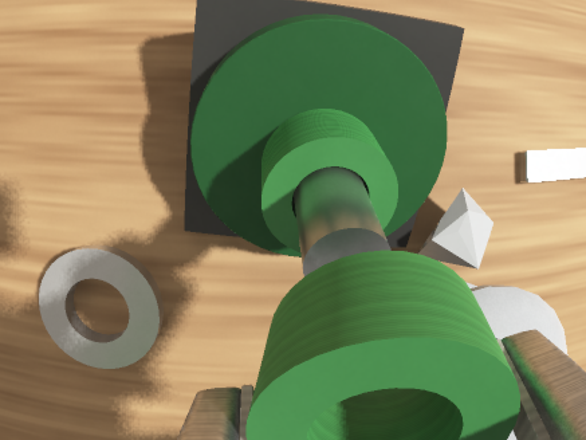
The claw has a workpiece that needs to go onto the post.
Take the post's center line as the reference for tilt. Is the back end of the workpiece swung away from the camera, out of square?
No
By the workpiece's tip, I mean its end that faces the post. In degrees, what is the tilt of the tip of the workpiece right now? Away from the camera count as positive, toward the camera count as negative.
+13°
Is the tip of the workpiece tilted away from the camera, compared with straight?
Yes
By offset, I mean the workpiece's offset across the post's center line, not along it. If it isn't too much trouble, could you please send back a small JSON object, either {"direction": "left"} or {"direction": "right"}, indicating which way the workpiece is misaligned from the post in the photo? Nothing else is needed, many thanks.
{"direction": "right"}
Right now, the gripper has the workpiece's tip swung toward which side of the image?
Right
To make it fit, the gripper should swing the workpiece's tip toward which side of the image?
Left
